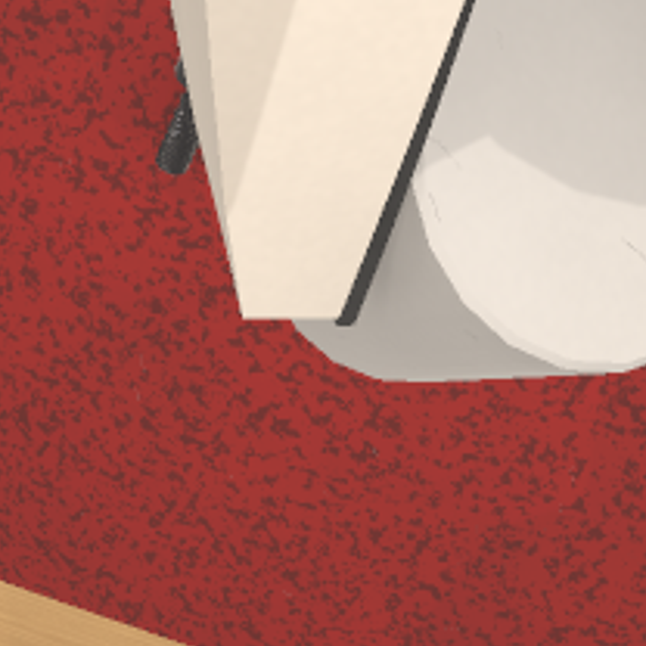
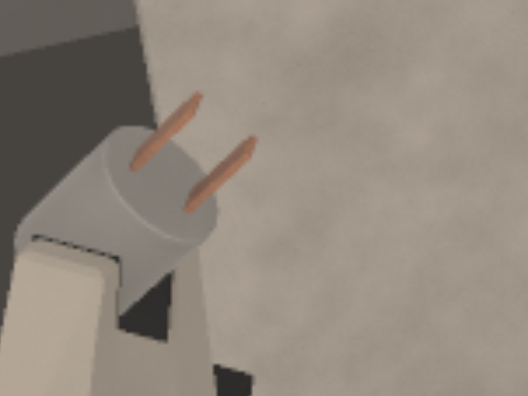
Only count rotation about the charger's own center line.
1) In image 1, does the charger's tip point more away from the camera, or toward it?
away
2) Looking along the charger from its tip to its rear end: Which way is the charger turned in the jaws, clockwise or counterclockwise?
counterclockwise
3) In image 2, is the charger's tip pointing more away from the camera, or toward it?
toward
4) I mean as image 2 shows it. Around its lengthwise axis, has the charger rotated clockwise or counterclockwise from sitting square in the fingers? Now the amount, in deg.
13° counterclockwise
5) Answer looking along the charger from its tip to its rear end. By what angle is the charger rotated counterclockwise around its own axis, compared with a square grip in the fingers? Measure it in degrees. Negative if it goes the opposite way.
13
